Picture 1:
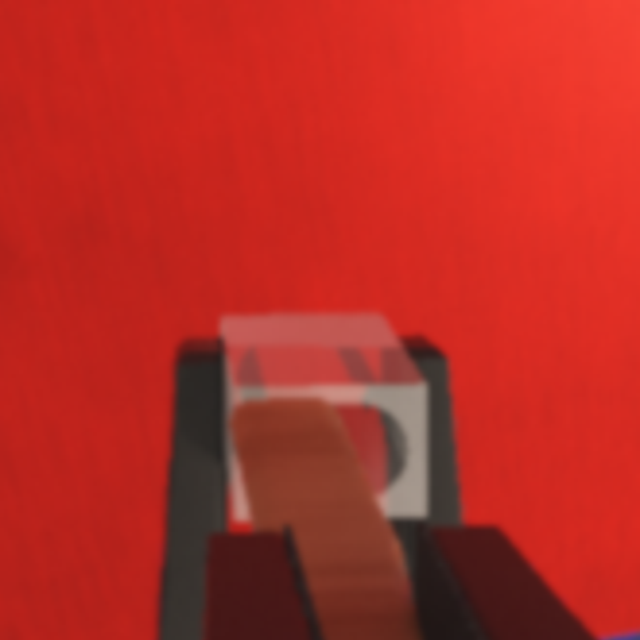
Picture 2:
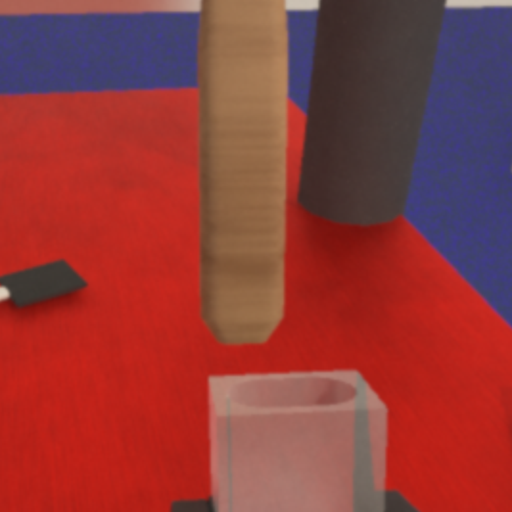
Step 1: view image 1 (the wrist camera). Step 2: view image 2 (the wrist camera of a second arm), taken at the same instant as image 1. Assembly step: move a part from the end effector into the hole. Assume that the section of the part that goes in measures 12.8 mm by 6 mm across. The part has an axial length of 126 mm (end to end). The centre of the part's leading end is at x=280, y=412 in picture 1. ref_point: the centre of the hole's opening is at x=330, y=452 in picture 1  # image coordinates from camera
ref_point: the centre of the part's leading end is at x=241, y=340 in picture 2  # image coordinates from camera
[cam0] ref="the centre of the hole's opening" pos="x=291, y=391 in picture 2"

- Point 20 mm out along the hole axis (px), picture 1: x=351, y=510
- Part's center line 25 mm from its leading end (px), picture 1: x=305, y=486
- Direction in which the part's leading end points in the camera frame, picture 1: [-0.05, -0.11, 0.99]
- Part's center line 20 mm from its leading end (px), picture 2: x=242, y=211
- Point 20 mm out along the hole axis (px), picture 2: x=291, y=258
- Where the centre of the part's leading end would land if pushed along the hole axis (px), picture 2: x=242, y=378
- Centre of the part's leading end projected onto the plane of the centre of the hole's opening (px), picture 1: x=276, y=397
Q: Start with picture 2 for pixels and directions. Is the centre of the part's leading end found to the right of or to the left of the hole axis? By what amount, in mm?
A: Left, 7.5 mm
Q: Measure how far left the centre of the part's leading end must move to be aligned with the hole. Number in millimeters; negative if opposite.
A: -7.5
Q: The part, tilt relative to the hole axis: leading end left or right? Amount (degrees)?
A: Left, 1.2 degrees
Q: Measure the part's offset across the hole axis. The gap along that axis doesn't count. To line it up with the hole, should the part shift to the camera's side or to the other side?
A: the camera's side
